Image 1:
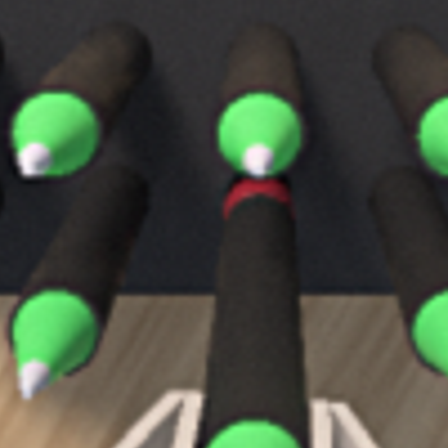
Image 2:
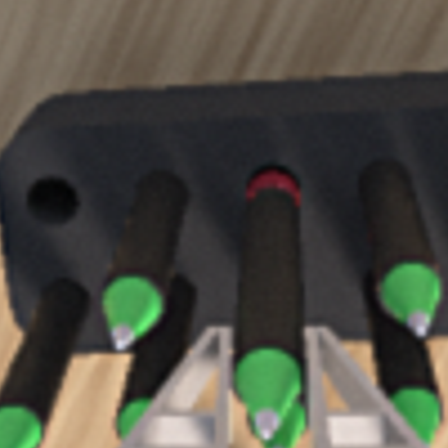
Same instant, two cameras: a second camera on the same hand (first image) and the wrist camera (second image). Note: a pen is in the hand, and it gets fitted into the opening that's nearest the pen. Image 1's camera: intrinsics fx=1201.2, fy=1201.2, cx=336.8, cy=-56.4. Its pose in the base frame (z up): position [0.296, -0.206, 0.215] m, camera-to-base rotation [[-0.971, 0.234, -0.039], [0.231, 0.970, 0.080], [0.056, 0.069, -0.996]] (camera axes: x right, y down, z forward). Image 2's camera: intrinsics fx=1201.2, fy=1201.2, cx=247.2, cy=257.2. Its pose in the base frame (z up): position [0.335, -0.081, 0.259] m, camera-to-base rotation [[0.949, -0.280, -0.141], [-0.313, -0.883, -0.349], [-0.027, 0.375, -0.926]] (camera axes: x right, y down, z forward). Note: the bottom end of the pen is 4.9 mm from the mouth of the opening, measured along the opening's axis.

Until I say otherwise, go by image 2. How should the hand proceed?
It's lined up and straight, so slide it straight in.
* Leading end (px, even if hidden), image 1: (259, 209)
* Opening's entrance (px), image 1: (260, 199)
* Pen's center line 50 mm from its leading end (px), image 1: (256, 342)
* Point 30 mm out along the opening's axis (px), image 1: (258, 263)
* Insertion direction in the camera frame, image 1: [-0.06, -0.07, 1.00]
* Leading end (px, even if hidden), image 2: (272, 196)
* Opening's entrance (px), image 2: (273, 189)
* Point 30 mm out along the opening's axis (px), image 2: (271, 244)
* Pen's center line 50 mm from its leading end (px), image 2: (270, 297)
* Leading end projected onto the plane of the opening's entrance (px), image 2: (273, 188)
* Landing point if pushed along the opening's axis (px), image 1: (260, 200)
